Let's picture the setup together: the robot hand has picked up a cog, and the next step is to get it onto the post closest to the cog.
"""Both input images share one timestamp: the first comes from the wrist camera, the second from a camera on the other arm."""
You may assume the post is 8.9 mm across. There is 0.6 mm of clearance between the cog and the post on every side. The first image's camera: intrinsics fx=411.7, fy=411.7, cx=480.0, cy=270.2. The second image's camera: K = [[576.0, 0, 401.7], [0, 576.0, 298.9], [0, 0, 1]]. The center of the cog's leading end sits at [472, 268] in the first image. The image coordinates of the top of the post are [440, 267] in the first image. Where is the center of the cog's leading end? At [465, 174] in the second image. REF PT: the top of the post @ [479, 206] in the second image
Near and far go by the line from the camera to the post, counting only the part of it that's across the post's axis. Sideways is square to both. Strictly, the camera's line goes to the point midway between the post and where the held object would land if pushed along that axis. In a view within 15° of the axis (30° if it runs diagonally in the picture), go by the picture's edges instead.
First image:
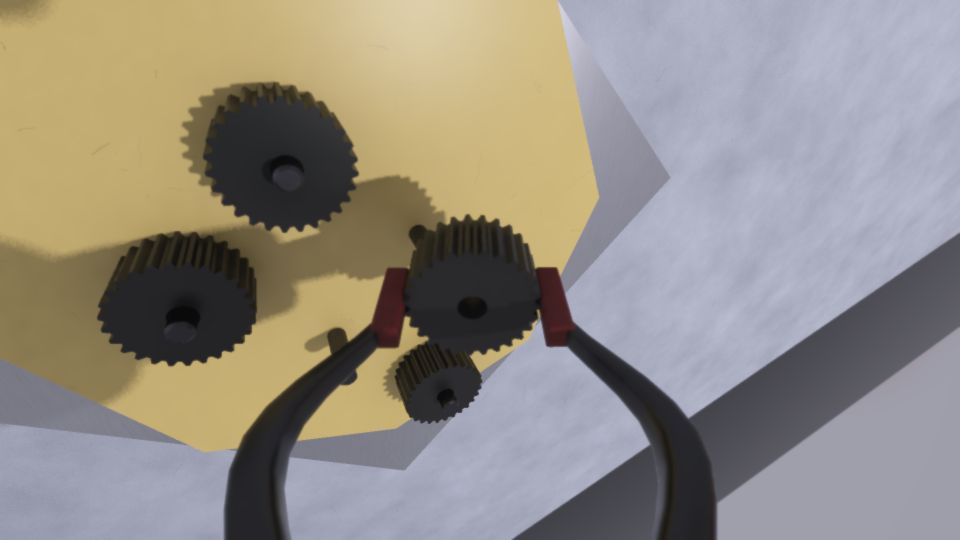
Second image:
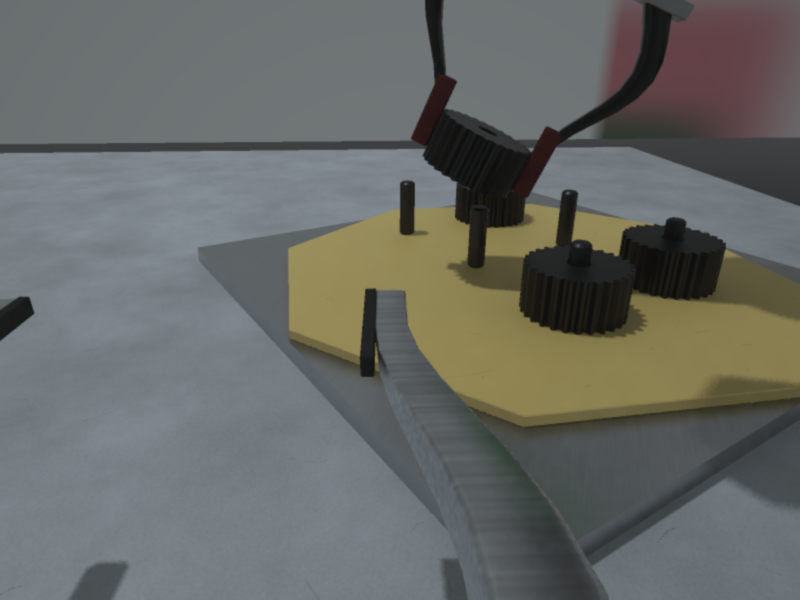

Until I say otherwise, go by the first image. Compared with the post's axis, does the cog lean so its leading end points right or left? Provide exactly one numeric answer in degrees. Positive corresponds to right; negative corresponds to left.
21
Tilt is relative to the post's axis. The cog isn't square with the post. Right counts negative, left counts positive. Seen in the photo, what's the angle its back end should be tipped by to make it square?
-21°
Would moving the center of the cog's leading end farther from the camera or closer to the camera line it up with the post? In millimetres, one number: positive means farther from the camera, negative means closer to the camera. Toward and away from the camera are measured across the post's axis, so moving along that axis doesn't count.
4
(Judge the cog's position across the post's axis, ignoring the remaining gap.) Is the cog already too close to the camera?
Yes
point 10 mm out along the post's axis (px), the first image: [449, 280]
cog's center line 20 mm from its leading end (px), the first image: [472, 303]
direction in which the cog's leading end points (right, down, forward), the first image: [-0.02, -0.59, 0.81]
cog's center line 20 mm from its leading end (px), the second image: [485, 136]
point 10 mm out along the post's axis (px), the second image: [480, 186]
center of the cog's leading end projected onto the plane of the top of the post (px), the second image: [463, 209]
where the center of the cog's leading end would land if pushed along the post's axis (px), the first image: [455, 246]
